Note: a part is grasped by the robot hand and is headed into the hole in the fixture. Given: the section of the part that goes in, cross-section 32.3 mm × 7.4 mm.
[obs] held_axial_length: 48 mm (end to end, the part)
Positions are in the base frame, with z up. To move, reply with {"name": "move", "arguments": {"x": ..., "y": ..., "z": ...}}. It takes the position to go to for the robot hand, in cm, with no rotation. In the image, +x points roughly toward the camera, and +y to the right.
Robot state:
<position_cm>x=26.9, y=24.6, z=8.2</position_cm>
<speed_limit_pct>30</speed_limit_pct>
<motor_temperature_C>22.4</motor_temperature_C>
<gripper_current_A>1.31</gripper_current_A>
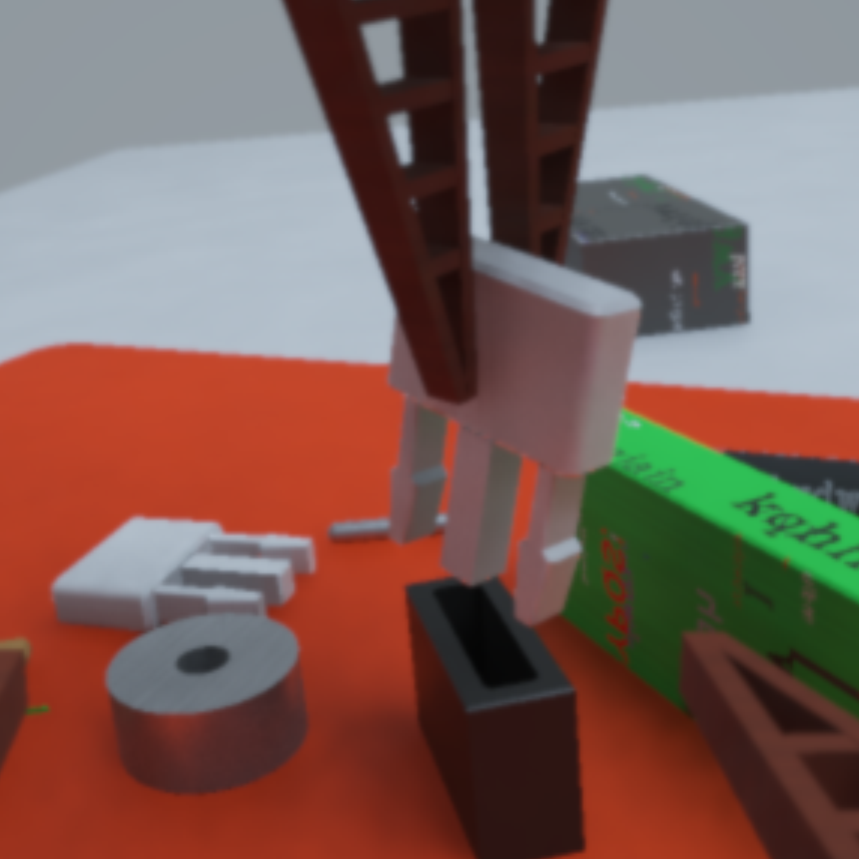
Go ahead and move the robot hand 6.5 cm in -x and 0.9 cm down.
{"name": "move", "arguments": {"x": 20.4, "y": 24.6, "z": 7.3}}
